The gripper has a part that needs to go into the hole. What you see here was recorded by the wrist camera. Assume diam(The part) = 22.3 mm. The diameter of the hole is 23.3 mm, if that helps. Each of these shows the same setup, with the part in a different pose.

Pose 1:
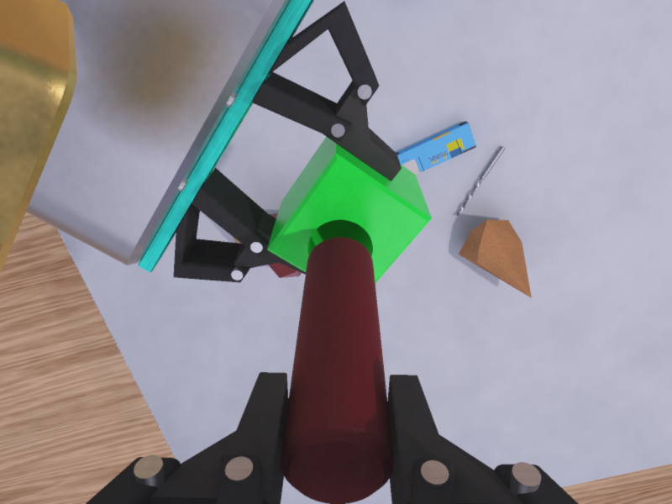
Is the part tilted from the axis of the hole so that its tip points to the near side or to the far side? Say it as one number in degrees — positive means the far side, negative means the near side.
0
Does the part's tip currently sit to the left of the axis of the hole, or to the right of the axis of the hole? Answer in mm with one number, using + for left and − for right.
0.0
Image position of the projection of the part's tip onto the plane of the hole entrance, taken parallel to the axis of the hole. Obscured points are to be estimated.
(340, 249)

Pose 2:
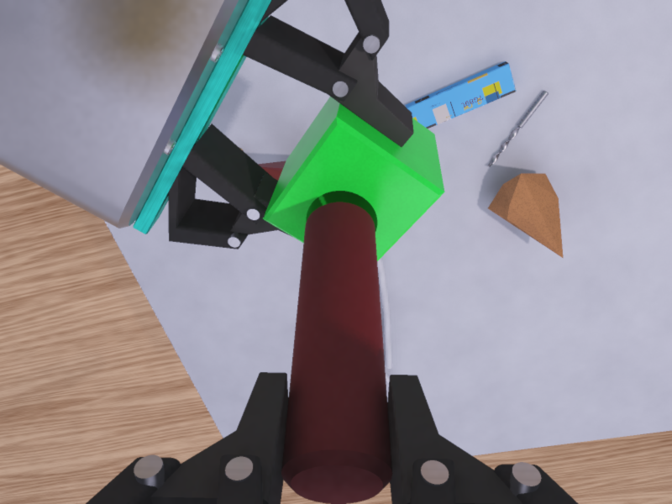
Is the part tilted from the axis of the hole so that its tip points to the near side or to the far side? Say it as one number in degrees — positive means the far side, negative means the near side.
-5
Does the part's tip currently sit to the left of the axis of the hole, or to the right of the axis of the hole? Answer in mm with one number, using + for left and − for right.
0.3
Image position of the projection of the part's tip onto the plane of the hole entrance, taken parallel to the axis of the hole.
(340, 222)

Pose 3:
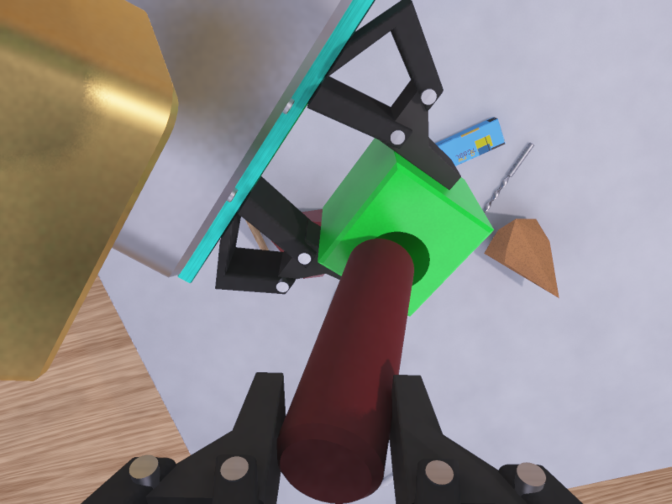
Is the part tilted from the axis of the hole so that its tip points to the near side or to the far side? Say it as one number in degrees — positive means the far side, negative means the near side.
3
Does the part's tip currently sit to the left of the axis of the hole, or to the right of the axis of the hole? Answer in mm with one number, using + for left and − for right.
4.9
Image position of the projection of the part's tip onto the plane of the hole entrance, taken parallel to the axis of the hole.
(380, 262)

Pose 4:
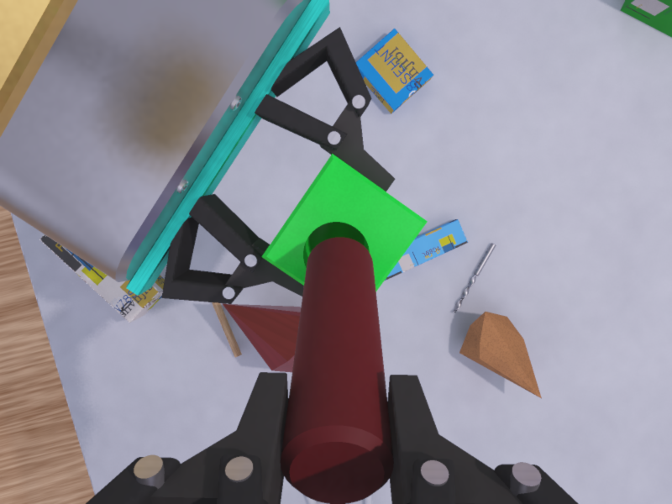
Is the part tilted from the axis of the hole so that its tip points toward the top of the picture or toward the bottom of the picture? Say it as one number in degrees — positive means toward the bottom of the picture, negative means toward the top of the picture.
-19
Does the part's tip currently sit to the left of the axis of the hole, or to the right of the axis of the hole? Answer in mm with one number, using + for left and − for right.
-1.3
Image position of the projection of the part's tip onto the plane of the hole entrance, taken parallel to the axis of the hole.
(340, 260)

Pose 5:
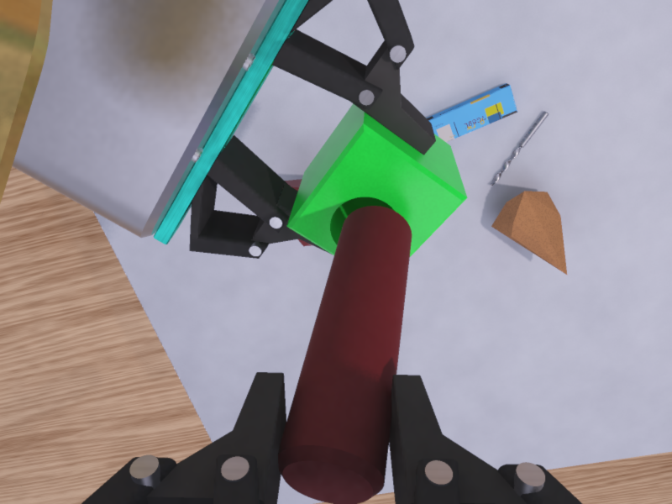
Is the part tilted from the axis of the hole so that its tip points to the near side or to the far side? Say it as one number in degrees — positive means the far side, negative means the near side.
-8
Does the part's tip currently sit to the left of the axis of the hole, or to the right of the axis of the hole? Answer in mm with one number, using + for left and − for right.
-4.0
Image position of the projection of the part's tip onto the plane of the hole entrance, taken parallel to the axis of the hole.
(377, 224)

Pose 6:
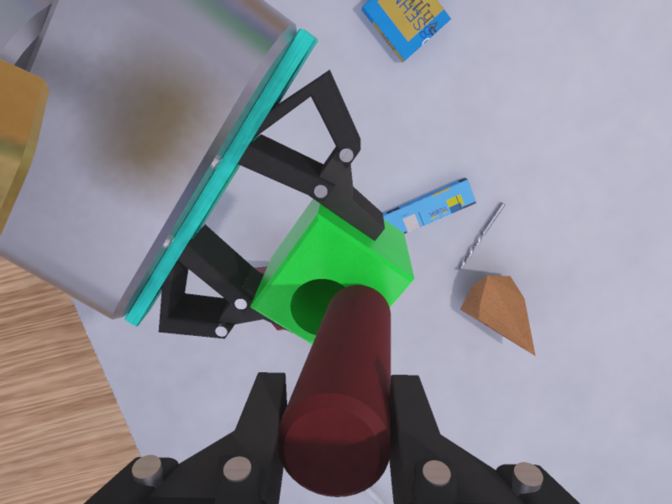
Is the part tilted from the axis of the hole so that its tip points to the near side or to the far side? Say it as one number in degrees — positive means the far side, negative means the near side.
11
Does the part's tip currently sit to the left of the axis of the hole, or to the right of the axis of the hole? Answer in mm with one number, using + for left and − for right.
-12.9
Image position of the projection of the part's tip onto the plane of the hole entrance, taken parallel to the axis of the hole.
(359, 310)

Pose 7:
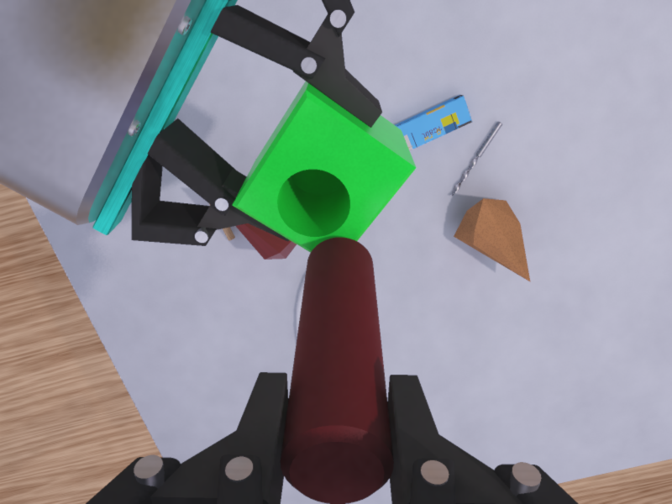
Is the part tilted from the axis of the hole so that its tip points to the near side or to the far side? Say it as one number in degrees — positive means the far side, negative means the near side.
0
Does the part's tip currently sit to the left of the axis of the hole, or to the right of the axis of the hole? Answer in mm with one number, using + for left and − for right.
-9.9
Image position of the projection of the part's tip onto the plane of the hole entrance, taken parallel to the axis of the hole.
(340, 263)

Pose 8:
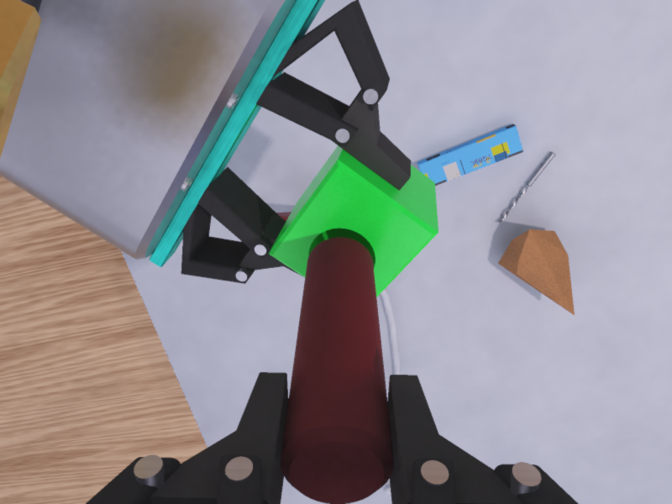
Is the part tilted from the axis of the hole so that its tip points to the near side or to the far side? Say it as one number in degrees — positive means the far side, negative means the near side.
3
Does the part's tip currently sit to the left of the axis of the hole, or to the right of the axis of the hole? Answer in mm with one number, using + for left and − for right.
0.1
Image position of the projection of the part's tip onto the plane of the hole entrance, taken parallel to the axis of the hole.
(341, 258)
